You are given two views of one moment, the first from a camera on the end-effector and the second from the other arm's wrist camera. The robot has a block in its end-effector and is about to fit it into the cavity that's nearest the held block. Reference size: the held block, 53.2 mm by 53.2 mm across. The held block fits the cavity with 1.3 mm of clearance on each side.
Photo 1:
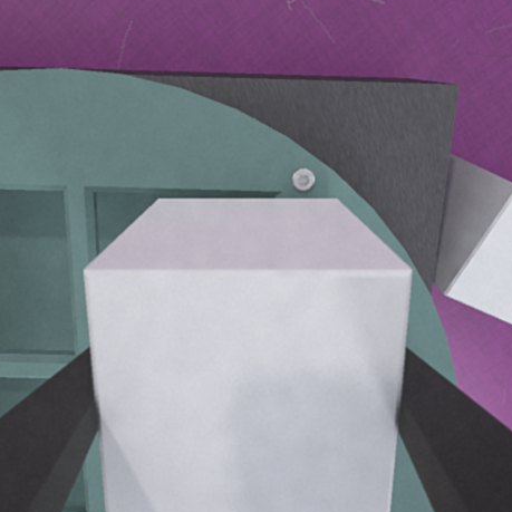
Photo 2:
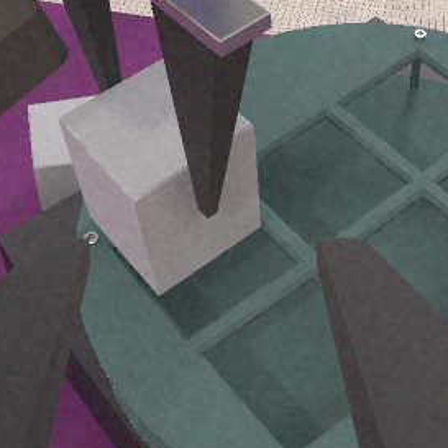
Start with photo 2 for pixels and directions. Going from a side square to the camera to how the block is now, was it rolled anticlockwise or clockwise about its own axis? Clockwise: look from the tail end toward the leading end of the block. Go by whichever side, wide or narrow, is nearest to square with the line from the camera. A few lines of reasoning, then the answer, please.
Across its leading end, its midline runs from [124, 254] to [220, 192]
Square to the camera, that would run from [115, 234] to [231, 210]
So it's rolled about 27° anticlockwise
Answer: anticlockwise
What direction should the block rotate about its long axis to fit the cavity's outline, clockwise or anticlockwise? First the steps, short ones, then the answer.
Across its leading end, its midline runs from [124, 254] to [220, 192]
Matched to the cavity, that would run from [123, 253] to [221, 193]
So it's rolled about 2° anticlockwise
Answer: clockwise
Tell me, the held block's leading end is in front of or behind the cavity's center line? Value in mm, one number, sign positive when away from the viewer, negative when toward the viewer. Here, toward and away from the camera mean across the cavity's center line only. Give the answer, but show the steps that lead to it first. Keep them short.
Photo 2: leading end at [173, 222], cavity at [203, 253]
Photo 1: leading end at [247, 281], cavity at [183, 282]
Let g be the gap along the axis, d the offset away from photo 2's camera, and s the offset to the right in photo 2
s ≈ -10.1 mm
In photo 2 it looks 15.0 mm out along the axis: 0.56 g + 0.83 d + 0.02 s = 15.0
In photo 1 it looks 18.7 mm across the axis (right is positive): 0.99 d - 0.11 s = 18.7
Solving: g = 0.8 mm, d = 17.8 mm
Answer: +17.8
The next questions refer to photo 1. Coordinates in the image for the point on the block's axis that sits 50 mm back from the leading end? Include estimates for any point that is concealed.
[247, 368]
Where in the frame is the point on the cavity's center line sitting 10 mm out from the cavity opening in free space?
[179, 294]
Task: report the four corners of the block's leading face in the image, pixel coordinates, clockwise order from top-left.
[162, 201], [333, 201], [326, 355], [169, 355]
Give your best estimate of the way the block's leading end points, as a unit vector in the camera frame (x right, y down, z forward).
[0.00, -0.24, 0.97]
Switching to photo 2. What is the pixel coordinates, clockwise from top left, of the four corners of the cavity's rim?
[113, 244], [217, 180], [297, 260], [187, 335]
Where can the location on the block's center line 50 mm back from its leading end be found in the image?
[158, 147]
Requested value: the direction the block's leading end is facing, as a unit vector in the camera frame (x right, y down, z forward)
[0.09, 0.74, 0.67]
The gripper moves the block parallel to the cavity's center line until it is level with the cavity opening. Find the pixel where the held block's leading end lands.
[174, 224]
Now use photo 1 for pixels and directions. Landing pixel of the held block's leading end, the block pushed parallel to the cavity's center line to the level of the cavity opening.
[247, 280]
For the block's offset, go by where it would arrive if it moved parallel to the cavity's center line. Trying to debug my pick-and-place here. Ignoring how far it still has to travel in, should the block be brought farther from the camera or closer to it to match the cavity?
Farther
